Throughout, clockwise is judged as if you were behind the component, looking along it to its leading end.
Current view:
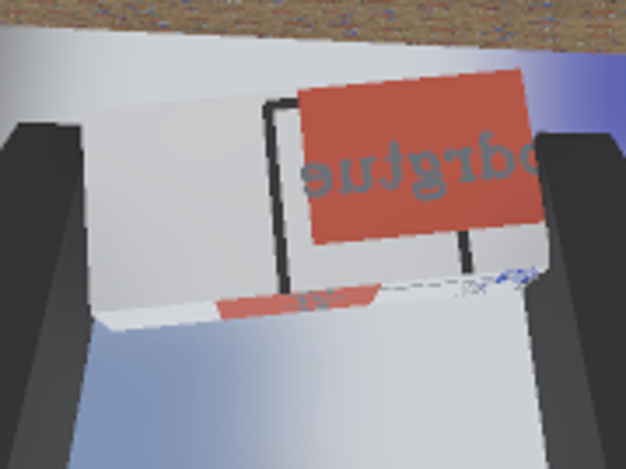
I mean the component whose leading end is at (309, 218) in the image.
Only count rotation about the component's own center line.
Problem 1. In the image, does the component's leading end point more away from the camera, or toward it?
Away
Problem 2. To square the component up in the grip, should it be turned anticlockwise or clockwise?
Clockwise
